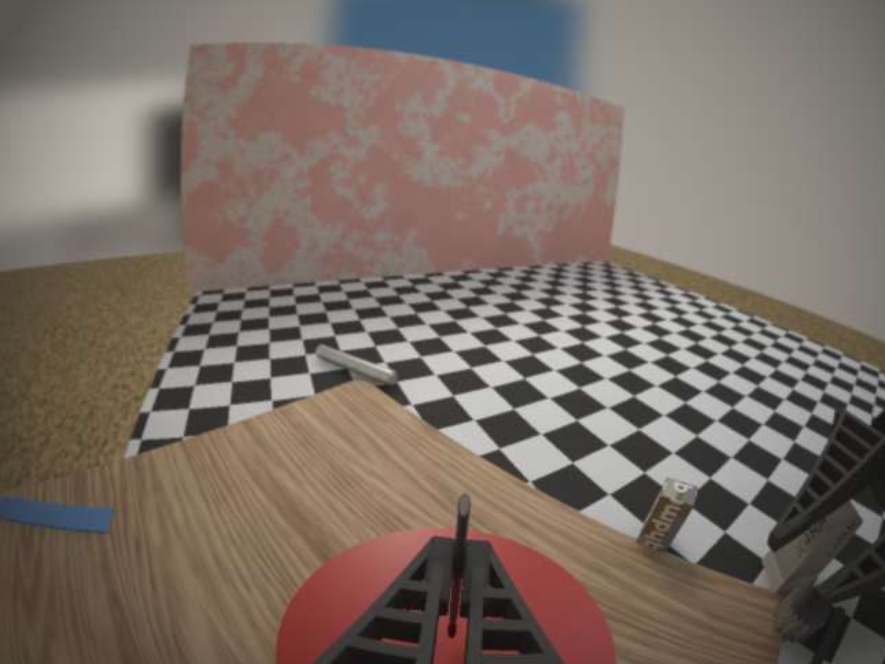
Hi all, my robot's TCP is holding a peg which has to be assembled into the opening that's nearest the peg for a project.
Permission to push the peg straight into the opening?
Yes. It's lined up and straight, so push it straight in.
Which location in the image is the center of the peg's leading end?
(453, 616)
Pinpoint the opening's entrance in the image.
(452, 629)
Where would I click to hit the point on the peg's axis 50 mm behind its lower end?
(460, 545)
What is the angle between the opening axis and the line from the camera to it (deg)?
21°
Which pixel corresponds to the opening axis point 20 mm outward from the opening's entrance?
(453, 610)
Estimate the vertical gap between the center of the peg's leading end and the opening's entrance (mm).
14.5 mm
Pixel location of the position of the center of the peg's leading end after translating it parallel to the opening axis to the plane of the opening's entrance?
(452, 629)
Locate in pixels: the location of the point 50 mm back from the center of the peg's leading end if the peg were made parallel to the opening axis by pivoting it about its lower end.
(459, 545)
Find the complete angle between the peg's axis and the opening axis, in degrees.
0°
